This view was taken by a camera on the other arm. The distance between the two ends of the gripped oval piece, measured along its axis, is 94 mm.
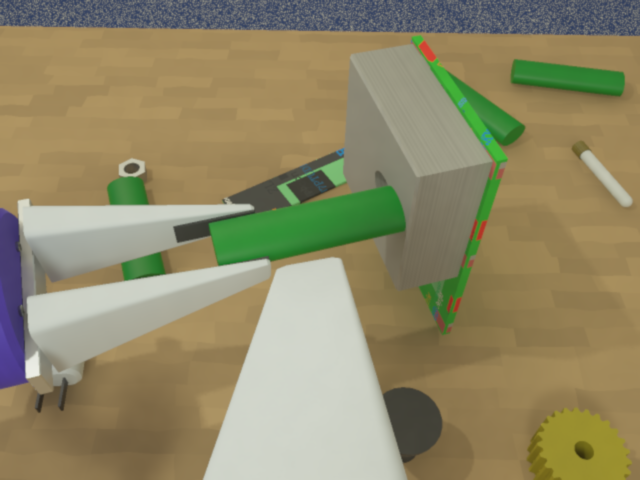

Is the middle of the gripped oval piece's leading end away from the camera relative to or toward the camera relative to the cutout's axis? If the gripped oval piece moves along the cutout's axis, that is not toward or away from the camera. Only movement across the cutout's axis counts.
Toward

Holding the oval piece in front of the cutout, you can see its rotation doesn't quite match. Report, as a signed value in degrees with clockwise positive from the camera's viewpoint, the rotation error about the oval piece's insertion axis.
+6 degrees

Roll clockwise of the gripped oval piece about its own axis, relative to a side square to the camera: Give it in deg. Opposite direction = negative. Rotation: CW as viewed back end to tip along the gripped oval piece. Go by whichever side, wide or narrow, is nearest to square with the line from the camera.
-34
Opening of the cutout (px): (383, 192)
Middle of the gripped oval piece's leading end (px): (396, 208)
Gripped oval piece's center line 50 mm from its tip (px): (301, 229)
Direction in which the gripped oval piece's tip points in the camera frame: [0.96, -0.21, 0.19]

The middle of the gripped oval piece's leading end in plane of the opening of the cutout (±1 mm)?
Yes
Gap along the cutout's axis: 0.1 mm
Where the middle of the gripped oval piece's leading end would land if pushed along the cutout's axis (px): (396, 208)
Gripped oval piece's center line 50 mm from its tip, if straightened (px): (301, 229)
